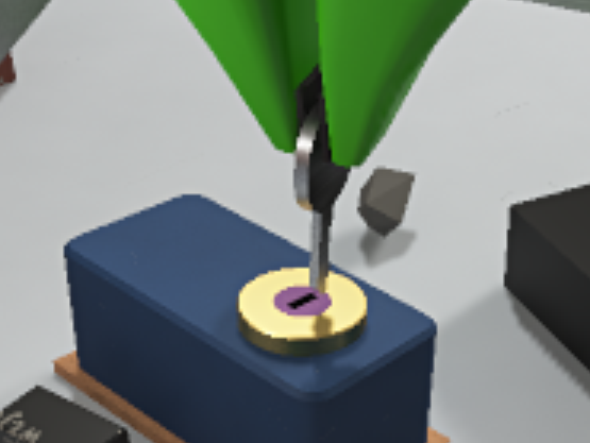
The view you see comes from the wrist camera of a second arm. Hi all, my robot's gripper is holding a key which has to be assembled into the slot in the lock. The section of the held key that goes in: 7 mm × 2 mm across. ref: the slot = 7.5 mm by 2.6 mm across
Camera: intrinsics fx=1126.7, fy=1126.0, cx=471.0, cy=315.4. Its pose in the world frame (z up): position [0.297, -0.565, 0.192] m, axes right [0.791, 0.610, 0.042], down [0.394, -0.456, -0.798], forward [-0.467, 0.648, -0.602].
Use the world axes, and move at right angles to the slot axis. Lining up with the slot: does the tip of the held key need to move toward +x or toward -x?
-x
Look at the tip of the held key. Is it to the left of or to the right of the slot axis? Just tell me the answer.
right
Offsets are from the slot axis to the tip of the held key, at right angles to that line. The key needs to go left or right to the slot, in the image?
Left
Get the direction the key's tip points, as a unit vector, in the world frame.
[-0.01, -0.10, -0.99]
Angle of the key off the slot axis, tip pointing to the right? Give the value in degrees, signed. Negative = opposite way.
-1
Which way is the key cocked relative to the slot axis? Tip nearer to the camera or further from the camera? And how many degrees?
nearer, 1 deg
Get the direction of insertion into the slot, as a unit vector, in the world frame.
[0.00, -0.08, -1.00]
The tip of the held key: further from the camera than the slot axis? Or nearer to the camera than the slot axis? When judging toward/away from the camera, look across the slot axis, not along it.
nearer
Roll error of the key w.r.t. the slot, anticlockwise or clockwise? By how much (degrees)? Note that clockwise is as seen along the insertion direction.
Unclear from this view: somewhere between 8 deg anticlockwise and 52 deg anticlockwise. I'd look again from closer, or from another side.
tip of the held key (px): (319, 292)
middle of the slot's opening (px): (302, 301)
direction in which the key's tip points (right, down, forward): [-0.11, 0.84, 0.54]
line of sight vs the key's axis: 58 deg
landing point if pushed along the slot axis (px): (319, 308)
